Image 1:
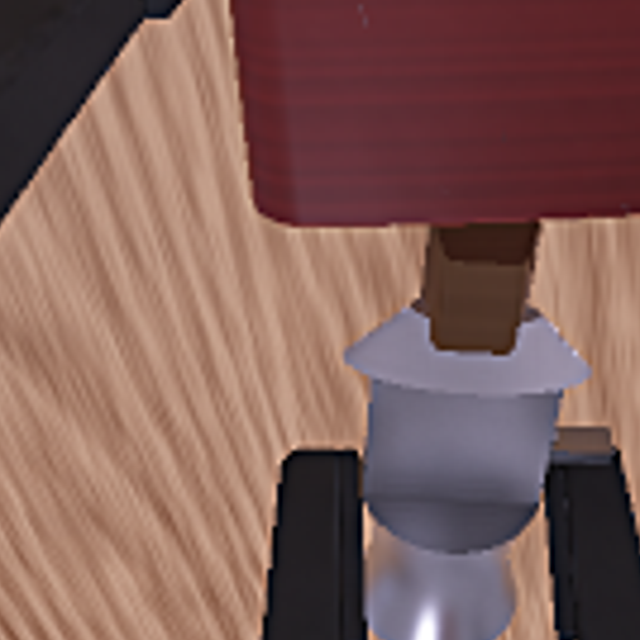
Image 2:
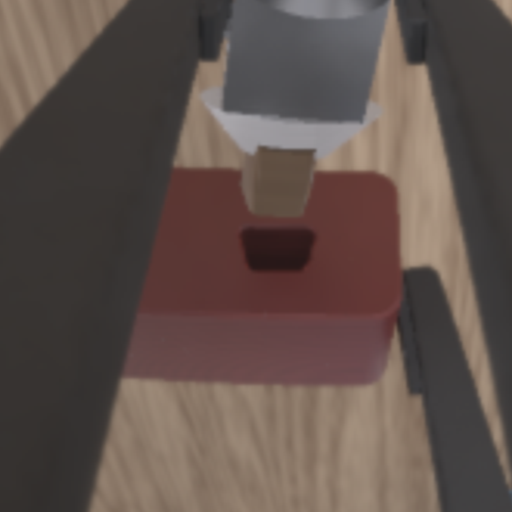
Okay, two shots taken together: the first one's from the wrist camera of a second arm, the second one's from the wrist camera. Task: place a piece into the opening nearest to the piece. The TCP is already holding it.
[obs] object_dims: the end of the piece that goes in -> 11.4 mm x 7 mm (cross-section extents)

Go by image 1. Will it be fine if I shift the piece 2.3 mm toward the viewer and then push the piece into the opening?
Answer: Not yet. Tilt the piece's back end 7° to the right and 13° toward the viewer, pivoting on its leading end. Then make that move, and push it straight in.

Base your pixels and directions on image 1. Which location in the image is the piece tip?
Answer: (486, 238)

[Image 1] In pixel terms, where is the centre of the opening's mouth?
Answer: (482, 149)

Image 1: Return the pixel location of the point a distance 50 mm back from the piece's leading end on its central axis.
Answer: (447, 498)

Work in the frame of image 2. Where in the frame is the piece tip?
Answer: (275, 201)

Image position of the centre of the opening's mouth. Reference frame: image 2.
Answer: (277, 248)

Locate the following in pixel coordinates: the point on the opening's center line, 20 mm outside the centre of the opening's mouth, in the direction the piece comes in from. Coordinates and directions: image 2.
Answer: (274, 189)

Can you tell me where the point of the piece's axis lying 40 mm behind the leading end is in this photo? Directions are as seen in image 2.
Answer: (309, 2)

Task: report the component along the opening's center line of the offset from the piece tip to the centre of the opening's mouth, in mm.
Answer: 12.1 mm

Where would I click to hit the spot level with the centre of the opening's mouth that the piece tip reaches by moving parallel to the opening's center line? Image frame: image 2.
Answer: (277, 235)

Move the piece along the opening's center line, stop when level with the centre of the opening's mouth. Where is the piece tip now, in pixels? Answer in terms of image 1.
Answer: (482, 136)

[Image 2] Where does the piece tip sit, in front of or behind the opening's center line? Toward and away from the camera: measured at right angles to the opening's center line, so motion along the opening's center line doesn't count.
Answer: behind

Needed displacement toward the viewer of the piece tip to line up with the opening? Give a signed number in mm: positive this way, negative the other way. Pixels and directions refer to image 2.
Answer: 2.3
